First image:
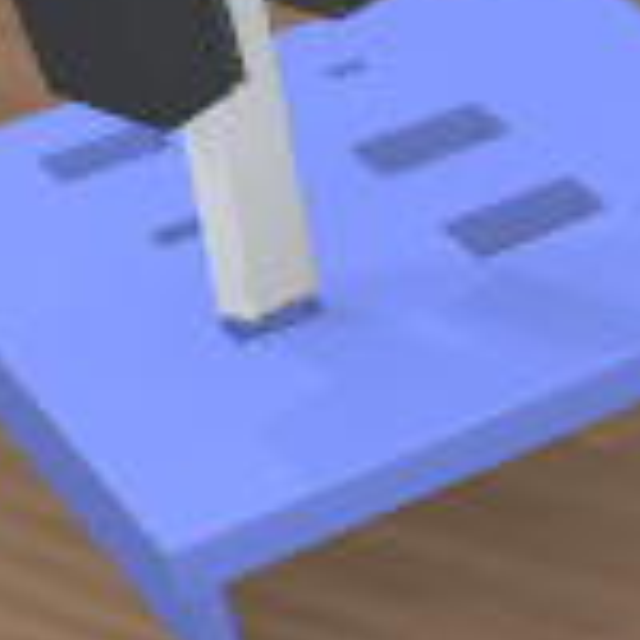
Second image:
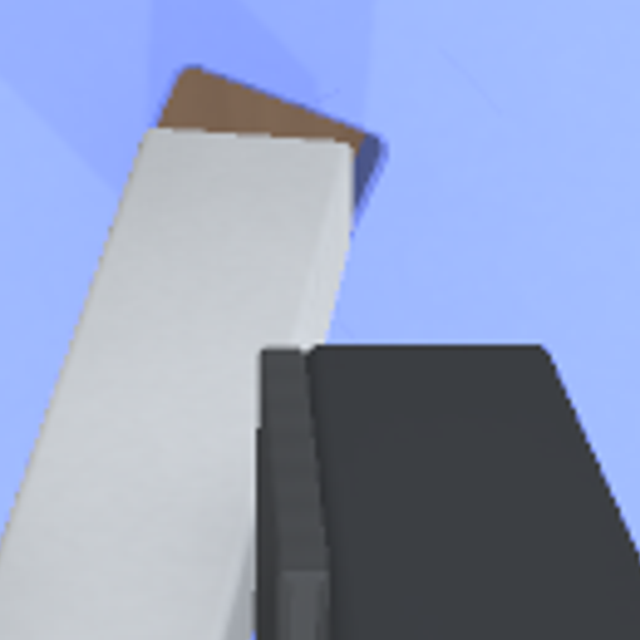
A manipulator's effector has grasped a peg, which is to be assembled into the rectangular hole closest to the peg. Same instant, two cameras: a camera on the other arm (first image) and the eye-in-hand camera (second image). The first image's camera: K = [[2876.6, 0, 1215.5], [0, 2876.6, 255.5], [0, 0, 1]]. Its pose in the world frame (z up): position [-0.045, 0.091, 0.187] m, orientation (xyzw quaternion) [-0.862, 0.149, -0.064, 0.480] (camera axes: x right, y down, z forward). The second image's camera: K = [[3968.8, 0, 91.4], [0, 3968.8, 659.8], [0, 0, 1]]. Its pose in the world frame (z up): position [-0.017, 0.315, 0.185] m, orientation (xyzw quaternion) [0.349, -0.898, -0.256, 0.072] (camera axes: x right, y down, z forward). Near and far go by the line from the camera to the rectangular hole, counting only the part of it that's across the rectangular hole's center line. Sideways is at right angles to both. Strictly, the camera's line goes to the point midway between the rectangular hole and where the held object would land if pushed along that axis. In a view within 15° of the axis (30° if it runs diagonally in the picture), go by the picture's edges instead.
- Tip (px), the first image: (269, 305)
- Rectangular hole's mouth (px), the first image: (272, 315)
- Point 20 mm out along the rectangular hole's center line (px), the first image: (231, 153)
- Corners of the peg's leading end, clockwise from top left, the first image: (225, 316), (283, 287), (312, 294), (254, 323)
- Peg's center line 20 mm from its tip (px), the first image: (235, 130)
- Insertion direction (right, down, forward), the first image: [0.03, 0.85, 0.53]
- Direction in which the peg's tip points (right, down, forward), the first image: [0.05, 0.92, 0.39]
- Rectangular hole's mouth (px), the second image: (260, 161)
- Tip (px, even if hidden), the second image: (248, 183)
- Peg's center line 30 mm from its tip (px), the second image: (135, 558)
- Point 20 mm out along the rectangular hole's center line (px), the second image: (254, 362)
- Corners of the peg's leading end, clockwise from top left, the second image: (157, 133), (341, 146), (338, 232), (157, 218)
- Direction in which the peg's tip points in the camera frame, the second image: [0.18, -0.58, 0.80]
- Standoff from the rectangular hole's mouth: 0.9 mm
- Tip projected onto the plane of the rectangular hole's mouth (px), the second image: (248, 175)
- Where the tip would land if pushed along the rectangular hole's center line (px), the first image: (271, 311)
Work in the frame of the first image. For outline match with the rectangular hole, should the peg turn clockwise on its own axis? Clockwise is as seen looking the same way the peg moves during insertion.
Yes
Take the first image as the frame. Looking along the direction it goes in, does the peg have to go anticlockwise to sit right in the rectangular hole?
No
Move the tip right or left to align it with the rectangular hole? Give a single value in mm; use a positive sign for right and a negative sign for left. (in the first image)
0.0
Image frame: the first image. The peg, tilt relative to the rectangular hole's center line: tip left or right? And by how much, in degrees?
Left, 3 degrees
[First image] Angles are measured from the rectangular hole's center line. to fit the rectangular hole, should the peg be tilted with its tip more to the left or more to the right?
right
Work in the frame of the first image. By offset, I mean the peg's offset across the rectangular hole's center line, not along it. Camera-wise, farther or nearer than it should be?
Farther
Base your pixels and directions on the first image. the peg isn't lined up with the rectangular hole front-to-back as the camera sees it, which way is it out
back, away from the camera
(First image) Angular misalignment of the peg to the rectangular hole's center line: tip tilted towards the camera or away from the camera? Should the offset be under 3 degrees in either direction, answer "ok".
Towards
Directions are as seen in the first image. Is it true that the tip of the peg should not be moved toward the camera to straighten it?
Yes
